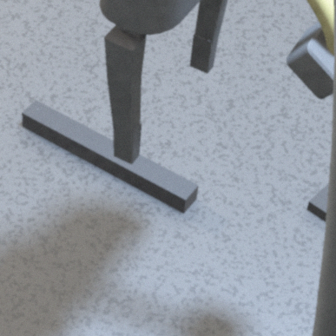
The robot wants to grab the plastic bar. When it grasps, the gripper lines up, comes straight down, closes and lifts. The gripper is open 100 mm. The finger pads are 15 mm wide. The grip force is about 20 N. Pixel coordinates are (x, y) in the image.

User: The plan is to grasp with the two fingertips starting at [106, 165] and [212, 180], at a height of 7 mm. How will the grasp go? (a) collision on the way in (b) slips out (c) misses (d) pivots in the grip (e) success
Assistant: a
